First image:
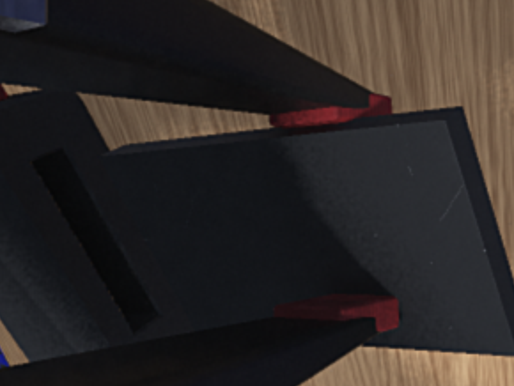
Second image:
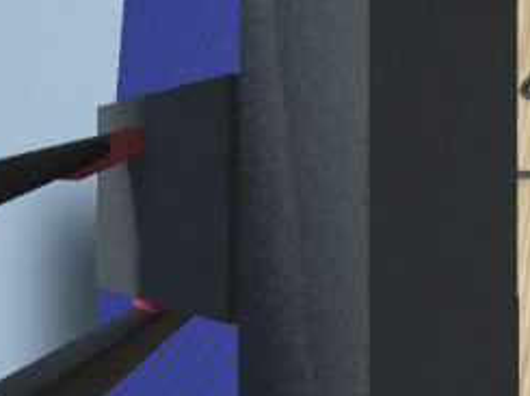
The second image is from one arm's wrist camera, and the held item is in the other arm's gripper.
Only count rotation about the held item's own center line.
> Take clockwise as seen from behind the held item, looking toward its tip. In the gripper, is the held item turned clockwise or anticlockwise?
Anticlockwise
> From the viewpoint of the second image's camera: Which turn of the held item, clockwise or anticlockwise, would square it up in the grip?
Anticlockwise
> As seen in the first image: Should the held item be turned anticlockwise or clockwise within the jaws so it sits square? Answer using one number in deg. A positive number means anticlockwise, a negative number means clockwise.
-27
